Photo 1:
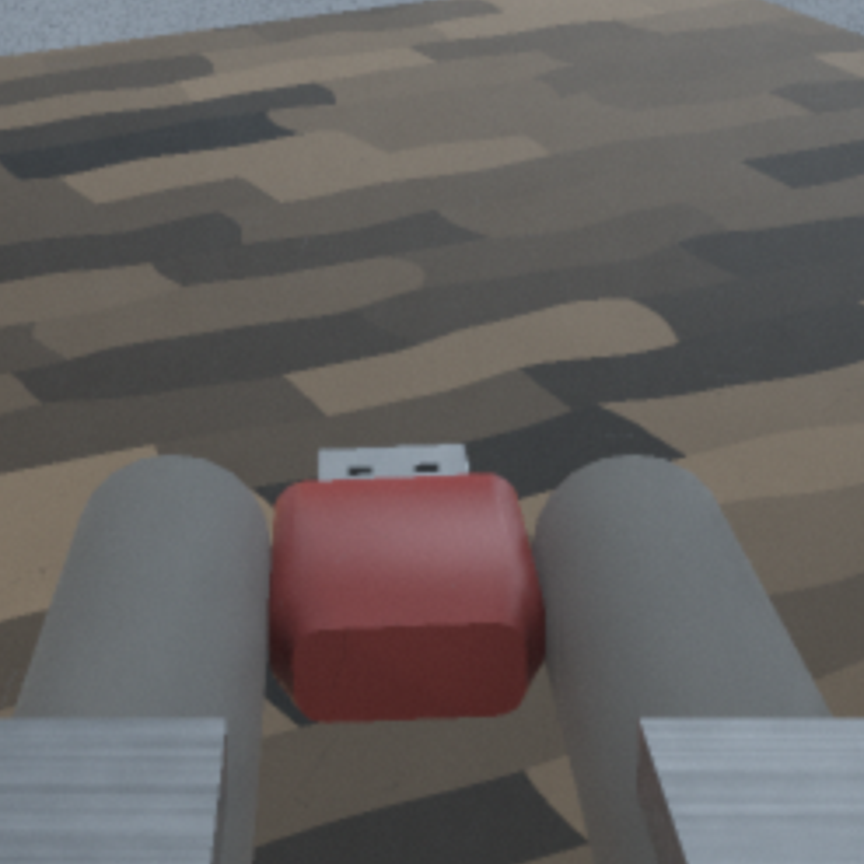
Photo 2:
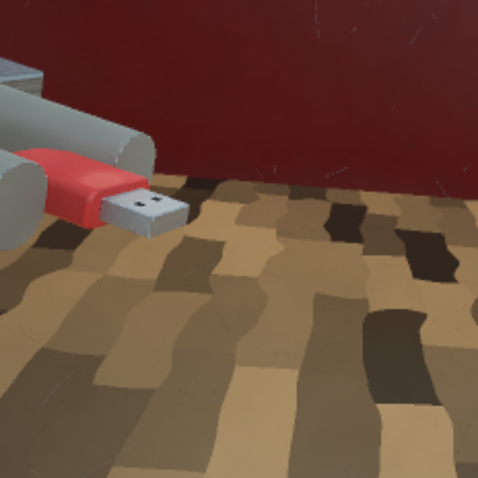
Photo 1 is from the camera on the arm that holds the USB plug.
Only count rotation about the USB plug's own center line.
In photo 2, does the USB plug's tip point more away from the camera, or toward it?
Toward
